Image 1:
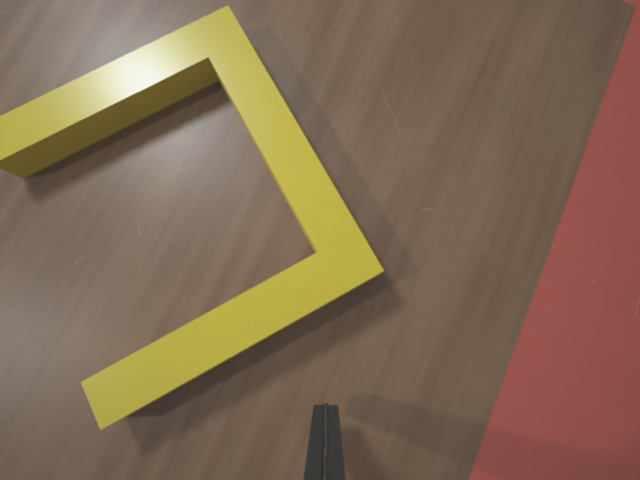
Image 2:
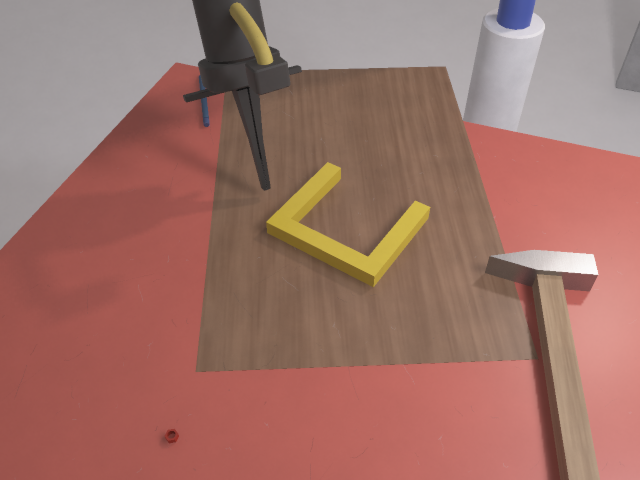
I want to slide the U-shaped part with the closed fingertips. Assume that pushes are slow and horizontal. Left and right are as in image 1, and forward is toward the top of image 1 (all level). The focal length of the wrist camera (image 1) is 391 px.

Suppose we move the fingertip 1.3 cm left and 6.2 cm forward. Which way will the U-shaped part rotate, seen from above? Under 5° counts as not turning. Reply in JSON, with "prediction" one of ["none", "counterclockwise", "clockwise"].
{"prediction": "counterclockwise"}
